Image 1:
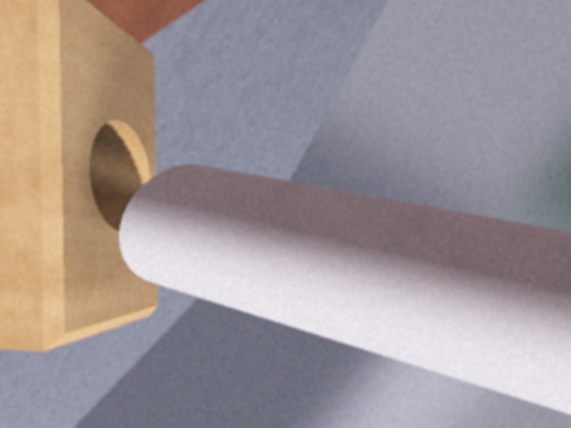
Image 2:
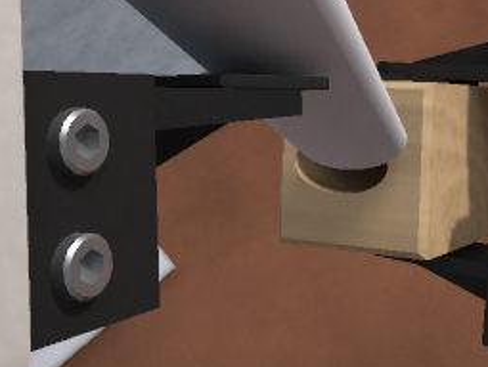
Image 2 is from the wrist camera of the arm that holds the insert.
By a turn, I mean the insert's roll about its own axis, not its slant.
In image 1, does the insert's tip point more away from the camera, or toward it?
away
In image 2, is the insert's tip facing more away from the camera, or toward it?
away
